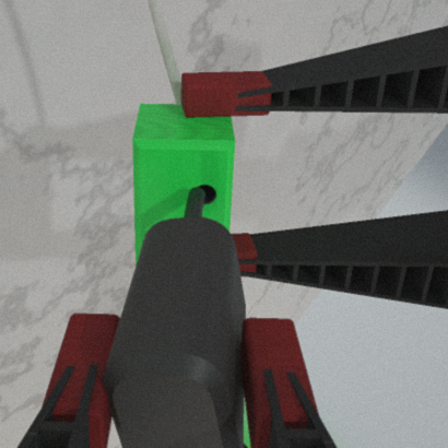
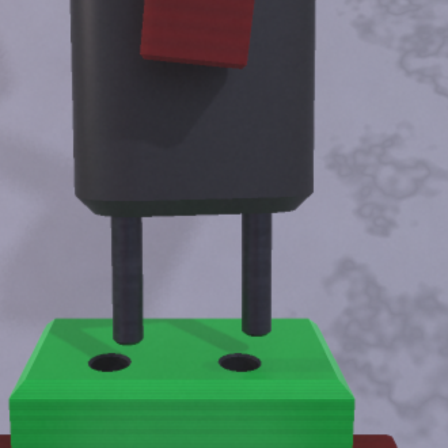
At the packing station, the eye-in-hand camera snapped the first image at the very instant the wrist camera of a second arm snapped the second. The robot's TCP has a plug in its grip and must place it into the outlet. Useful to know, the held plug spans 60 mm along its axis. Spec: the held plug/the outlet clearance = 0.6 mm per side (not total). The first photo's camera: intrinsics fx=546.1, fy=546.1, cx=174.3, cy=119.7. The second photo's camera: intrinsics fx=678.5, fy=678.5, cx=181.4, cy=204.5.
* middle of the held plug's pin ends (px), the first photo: (203, 224)
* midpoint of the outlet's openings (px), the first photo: (203, 224)
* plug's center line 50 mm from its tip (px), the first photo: (179, 384)
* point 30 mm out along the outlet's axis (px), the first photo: (206, 303)
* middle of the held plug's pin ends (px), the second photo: (193, 337)
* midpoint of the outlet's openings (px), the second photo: (174, 362)
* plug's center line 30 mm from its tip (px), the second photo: (192, 129)
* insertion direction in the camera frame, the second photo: [0.00, 0.98, 0.21]
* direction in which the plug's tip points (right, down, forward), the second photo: [0.01, 0.99, 0.10]
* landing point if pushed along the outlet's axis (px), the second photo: (193, 361)
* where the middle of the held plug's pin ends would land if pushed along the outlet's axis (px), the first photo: (202, 216)
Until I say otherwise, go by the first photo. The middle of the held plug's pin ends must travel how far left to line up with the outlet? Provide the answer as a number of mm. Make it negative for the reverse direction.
-0.1
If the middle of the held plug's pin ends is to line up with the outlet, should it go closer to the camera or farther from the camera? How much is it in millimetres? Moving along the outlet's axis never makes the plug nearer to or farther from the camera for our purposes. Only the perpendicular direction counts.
farther, 2.8 mm
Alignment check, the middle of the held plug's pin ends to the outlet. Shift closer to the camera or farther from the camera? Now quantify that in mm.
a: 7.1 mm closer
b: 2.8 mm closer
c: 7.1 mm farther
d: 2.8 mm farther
d
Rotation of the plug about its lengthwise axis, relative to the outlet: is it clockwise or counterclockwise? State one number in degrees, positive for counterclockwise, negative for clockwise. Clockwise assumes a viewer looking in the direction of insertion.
11
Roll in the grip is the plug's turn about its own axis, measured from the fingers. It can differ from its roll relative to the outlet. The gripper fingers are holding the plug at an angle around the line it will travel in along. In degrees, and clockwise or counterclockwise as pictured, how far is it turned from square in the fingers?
11 degrees, counterclockwise
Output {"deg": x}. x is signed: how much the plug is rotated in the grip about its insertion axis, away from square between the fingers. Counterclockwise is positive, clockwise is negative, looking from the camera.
{"deg": 11}
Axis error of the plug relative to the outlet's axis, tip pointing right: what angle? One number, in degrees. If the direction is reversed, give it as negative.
6
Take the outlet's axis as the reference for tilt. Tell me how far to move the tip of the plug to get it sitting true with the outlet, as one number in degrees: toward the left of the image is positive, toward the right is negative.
6°
